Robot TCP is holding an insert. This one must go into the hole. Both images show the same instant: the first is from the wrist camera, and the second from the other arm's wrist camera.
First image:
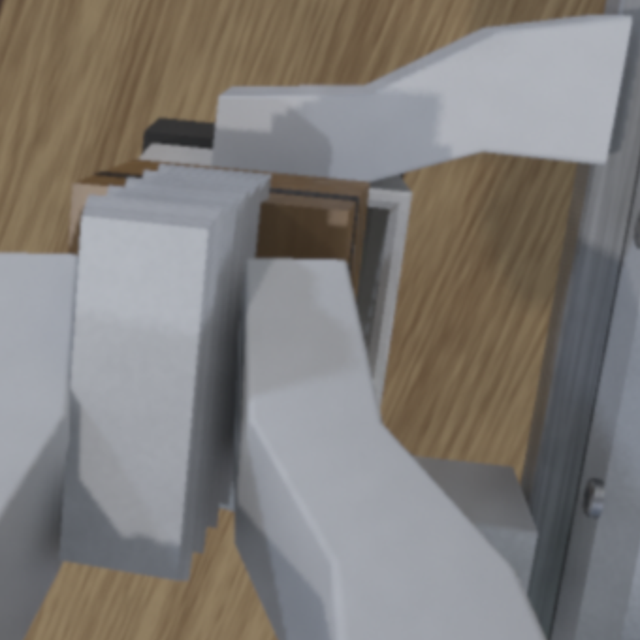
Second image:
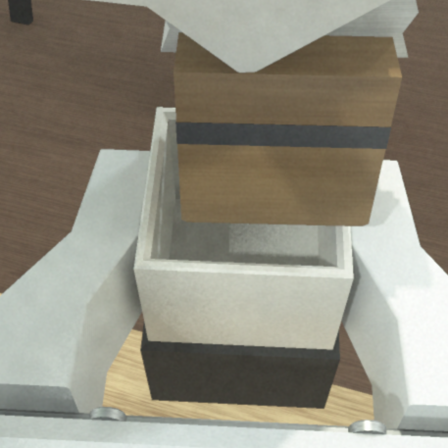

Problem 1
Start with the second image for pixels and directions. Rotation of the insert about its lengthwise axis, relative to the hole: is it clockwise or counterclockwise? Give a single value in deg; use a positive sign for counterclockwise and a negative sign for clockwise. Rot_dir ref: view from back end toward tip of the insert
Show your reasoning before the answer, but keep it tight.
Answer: Across its tip, its midline runs from (191, 161) to (353, 165)
Matched to the hole, that would run from (191, 160) to (354, 167)
So it's rolled about 1° counterclockwise
So: 1

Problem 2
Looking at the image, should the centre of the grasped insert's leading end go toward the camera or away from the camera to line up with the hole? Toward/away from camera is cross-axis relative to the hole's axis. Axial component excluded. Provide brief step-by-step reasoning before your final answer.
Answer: The second image: tip at (272, 163), hole at (246, 184)
The first image: tip at (240, 284), hole at (254, 313)
Let g be the gap along the axis, d the offset away from the second image's camera, and s the offset to the right in the second image
s ≈ 4.2 mm
In the second image it looks 3.7 mm out along the axis: 0.6 g + 0.8 d - 0.02 s = 3.7
In the first image it looks -2.0 mm across the axis (right is positive): -1.0 d + 0.07 s = -2.0
Solving: g = 3.2 mm, d = 2.3 mm
So: Toward

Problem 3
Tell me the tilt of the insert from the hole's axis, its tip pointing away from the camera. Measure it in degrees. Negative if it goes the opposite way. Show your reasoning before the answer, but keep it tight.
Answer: Tip at (272, 163)
10 mm back along its center line: (276, 118)
If it were straight, that would be at (276, 125)
The difference has a component of 6.5 px away from the camera
At about 4.66 px/mm, that's 6.5 / 4.66 = 1.4 mm
Its back end leans asin(1.4 / 10) = 8° that way, so its tip points toward the camera
So: -8

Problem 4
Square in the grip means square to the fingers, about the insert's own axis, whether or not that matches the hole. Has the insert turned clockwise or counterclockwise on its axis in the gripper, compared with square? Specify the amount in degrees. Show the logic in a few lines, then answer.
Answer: Across its tip, its midline runs from (191, 161) to (353, 165)
Square in the fingers, that would run from (191, 164) to (353, 162)
So it's rolled about 3° clockwise
So: 3 degrees clockwise
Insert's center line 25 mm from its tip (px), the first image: (203, 324)
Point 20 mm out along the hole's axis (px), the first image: (251, 350)
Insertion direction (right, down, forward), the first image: [0.14, -0.24, 0.96]
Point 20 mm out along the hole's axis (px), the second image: (250, 105)
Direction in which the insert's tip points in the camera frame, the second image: [-0.01, 0.69, 0.73]
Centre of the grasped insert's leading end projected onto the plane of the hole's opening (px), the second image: (271, 175)
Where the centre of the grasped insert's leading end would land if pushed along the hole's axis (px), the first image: (241, 279)
